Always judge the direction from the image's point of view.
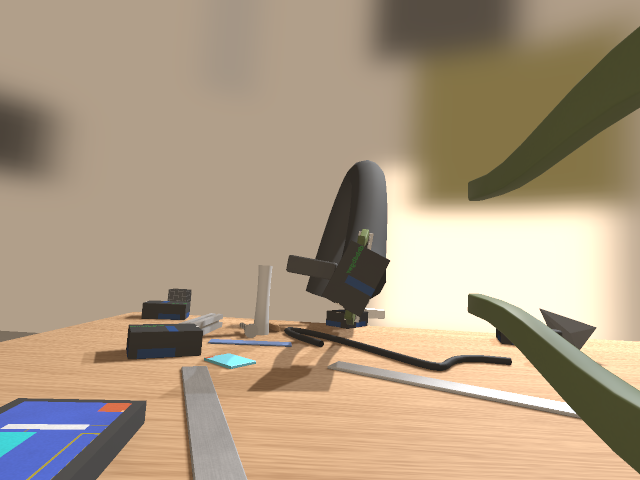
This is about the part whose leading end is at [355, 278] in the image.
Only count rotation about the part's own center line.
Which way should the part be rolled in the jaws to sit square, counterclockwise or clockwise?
Counterclockwise
